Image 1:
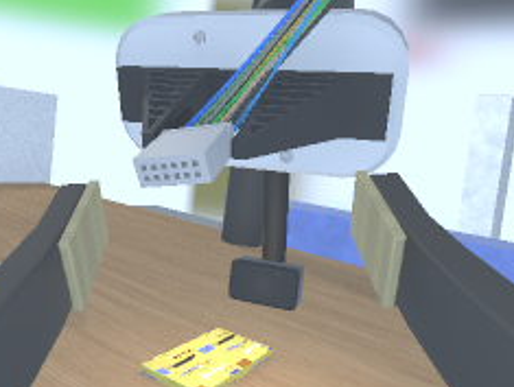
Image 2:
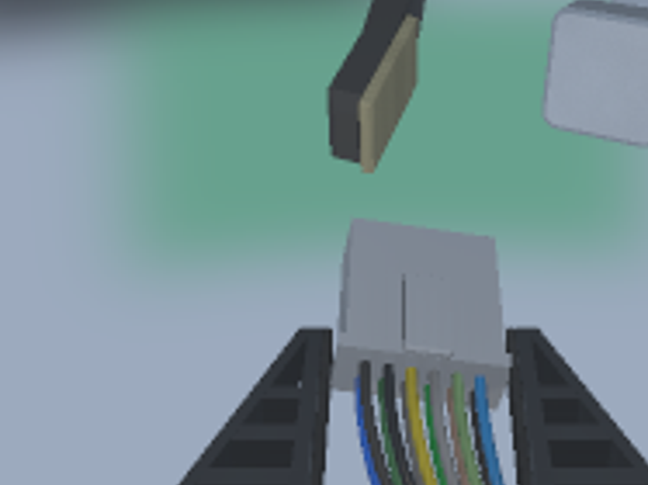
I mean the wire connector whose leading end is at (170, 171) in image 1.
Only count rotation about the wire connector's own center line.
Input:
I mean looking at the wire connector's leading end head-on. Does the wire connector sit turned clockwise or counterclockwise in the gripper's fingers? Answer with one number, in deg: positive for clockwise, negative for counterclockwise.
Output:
-11
